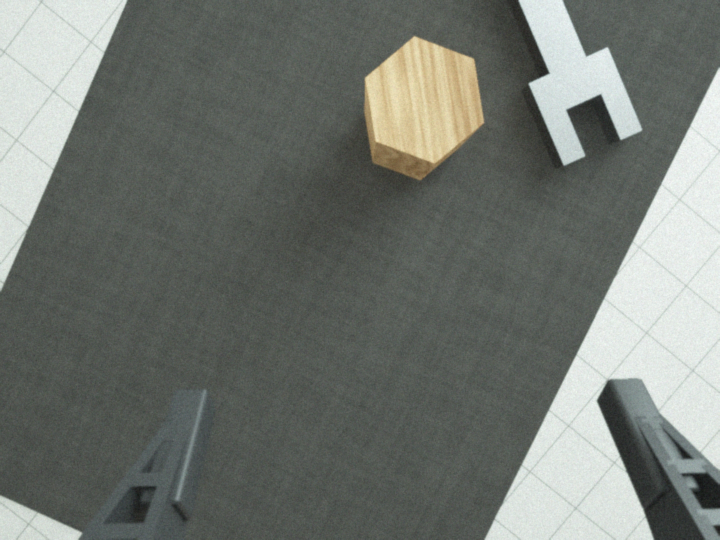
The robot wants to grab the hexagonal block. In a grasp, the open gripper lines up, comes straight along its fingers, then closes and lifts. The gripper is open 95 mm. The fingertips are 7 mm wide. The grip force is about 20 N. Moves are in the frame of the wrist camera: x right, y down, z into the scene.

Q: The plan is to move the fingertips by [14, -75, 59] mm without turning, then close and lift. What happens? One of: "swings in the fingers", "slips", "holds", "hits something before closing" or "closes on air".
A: slips
